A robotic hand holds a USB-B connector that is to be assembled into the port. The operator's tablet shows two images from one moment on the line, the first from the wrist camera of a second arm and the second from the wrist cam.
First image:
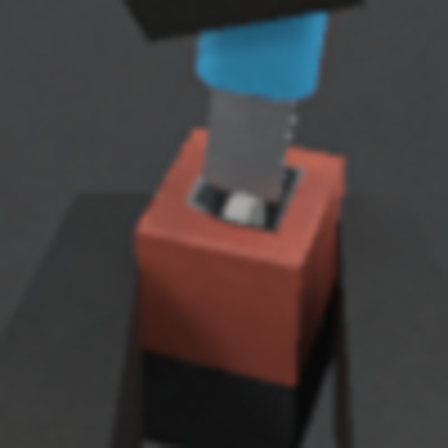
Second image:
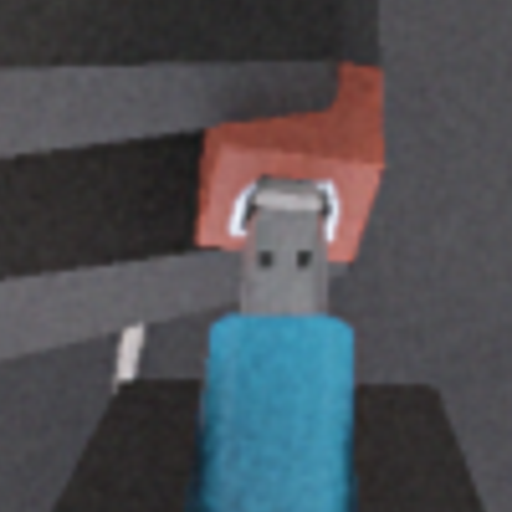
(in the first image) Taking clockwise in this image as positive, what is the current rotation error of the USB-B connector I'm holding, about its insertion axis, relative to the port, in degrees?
-10°

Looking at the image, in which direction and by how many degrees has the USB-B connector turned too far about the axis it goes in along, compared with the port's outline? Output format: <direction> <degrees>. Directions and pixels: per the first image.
counterclockwise 10

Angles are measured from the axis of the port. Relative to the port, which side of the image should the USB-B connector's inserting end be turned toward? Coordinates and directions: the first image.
Right

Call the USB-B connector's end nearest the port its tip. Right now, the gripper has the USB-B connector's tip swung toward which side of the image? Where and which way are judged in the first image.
Left

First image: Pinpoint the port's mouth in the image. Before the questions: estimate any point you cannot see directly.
(244, 190)

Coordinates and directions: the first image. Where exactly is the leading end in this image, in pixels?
(244, 168)

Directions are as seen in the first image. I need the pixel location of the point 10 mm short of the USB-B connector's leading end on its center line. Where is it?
(257, 75)

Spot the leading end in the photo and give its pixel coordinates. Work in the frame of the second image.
(287, 228)

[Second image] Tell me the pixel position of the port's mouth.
(288, 208)

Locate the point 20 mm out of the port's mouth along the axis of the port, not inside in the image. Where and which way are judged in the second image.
(282, 388)

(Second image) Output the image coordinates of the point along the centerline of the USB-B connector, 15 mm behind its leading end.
(280, 372)

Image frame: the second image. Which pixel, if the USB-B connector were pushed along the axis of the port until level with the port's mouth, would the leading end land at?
(287, 208)

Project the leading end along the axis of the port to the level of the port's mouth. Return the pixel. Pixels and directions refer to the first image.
(244, 190)
